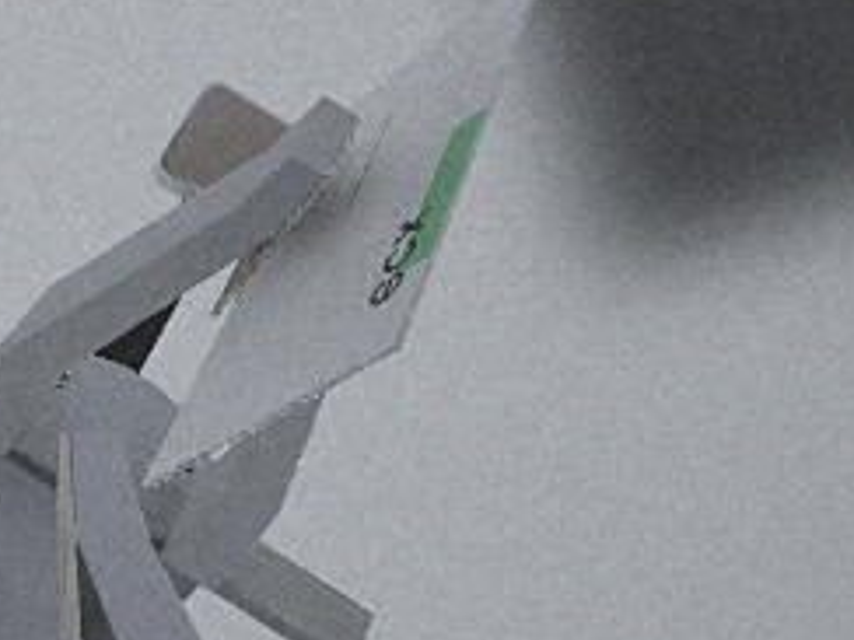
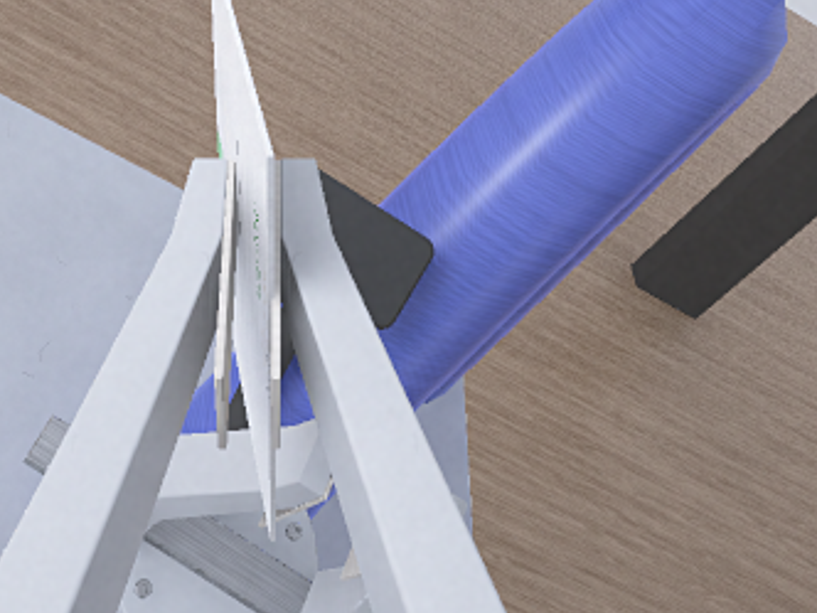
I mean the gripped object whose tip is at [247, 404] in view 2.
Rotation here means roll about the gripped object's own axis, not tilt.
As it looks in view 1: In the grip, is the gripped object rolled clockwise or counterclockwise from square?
clockwise

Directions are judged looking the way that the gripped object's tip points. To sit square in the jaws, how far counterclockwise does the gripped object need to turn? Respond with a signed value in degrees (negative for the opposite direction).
-11.0

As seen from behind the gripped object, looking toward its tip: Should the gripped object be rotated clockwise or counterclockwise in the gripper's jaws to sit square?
clockwise
